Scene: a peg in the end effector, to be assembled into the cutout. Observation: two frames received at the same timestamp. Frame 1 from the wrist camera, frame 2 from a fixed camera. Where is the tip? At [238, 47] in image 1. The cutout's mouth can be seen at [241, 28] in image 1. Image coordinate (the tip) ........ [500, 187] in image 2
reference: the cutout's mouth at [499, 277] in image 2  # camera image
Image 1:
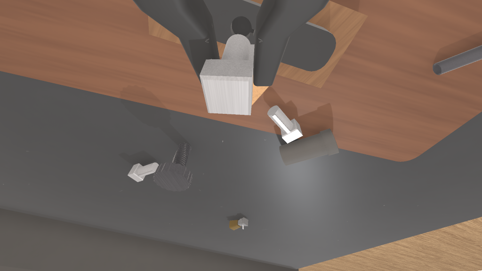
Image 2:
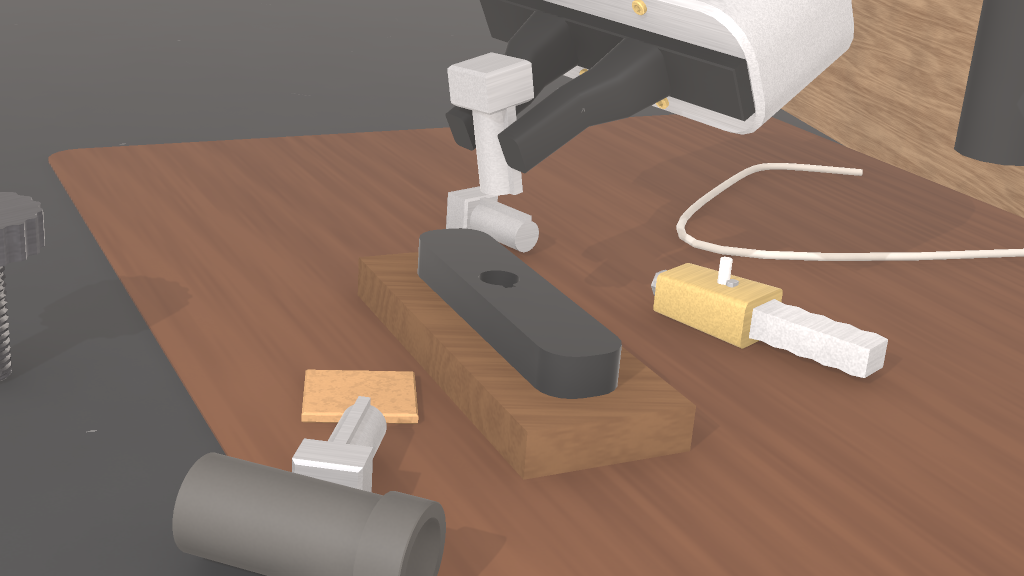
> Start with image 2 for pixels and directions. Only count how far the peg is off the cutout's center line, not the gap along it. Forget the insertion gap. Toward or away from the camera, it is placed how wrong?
Too much toward the camera
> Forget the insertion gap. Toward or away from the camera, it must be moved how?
Away from the camera
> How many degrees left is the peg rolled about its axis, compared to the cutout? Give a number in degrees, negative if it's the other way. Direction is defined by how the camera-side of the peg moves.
-16.8
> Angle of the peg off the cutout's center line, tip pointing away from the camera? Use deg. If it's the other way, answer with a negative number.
4.3
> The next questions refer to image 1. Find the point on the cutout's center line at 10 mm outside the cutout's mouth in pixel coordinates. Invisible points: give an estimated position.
[240, 32]
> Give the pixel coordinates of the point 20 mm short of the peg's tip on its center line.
[233, 69]
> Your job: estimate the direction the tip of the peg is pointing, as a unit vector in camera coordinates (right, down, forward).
[0.10, -0.78, 0.62]
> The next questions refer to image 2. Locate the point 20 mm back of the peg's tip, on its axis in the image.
[494, 125]
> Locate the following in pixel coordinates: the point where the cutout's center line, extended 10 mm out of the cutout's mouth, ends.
[501, 248]
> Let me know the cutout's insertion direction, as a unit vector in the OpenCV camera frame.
[-0.07, 0.93, 0.36]
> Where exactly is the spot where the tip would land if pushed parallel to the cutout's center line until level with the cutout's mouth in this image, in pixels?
[494, 279]
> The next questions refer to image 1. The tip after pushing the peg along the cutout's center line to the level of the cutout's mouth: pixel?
[241, 32]
